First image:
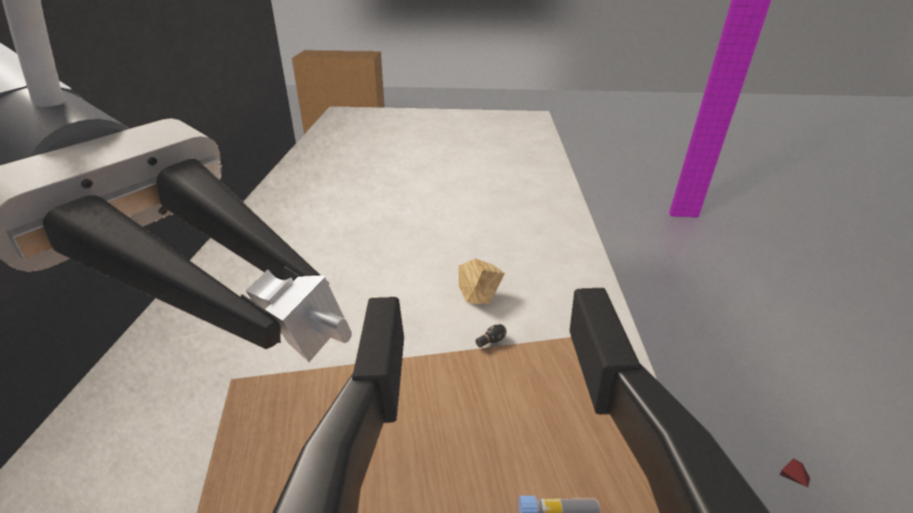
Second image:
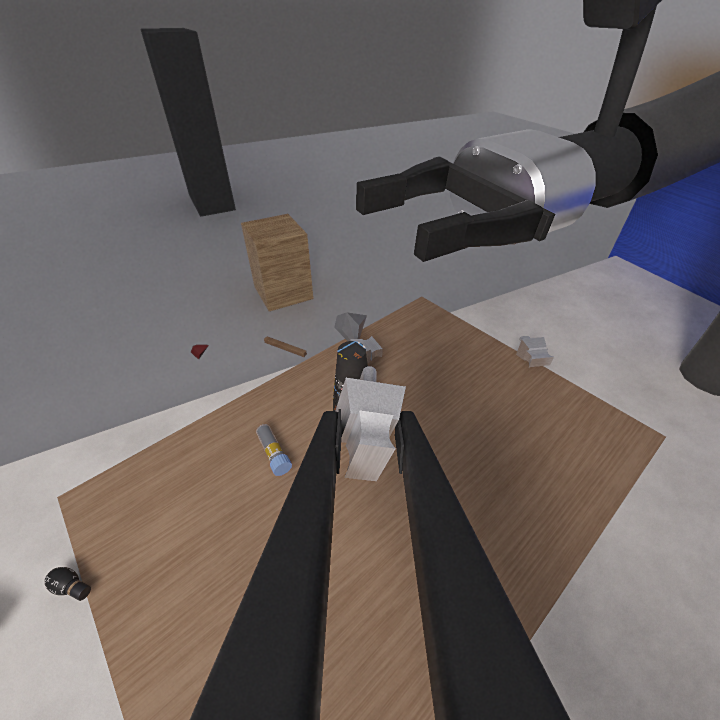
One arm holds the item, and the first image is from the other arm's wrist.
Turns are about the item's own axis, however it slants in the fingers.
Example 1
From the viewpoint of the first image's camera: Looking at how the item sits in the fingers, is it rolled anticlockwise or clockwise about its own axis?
Anticlockwise
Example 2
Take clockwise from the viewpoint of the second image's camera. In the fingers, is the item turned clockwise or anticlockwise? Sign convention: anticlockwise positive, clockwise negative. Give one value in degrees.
-13
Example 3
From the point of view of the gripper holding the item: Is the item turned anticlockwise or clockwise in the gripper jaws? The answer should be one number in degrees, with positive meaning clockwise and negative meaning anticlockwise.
+13
